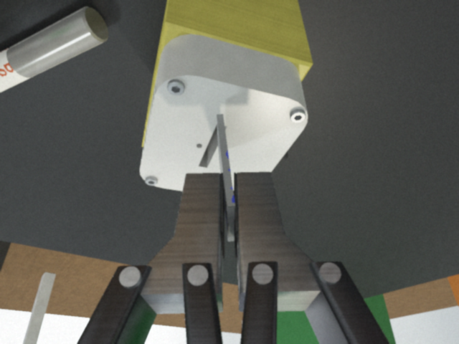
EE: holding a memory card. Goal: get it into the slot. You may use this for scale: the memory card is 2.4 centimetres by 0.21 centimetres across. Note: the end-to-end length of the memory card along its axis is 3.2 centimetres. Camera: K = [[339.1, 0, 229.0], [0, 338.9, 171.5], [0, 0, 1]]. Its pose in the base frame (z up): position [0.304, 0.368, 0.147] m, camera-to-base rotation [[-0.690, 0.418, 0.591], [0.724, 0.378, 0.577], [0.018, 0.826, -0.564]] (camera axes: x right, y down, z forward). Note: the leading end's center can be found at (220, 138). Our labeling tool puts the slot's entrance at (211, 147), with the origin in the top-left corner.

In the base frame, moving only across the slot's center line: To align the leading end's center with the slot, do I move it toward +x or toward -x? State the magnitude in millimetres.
9.6 mm +x
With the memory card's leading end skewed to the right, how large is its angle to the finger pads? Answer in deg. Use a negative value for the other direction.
-5
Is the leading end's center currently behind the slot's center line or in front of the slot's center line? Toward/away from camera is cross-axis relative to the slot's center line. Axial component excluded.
In front
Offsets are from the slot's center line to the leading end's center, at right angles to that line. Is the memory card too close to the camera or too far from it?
Too close
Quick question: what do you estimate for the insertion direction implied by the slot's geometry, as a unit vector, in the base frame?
[0.00, 0.00, -1.00]
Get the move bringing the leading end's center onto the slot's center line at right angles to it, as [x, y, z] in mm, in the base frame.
[9.6, 4.3, 0.0]
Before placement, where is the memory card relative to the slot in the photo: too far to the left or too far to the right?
It's too far to the right.
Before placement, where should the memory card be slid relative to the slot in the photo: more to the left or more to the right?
It should be slid more to the left.
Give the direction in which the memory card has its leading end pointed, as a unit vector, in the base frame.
[0.04, -0.08, -1.00]
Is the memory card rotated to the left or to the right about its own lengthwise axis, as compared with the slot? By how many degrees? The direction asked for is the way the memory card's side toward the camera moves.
19 degrees left
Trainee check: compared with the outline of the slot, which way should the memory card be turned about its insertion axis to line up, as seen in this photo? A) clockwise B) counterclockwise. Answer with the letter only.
A
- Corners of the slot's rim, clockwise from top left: (216, 124), (227, 126), (207, 167), (198, 166)
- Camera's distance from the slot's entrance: 12.5 cm
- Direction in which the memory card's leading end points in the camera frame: [-0.11, -0.83, 0.54]
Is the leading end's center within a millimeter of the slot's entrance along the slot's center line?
No
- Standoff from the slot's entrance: 3.8 mm
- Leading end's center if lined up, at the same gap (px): (211, 156)
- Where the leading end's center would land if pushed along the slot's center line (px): (220, 129)
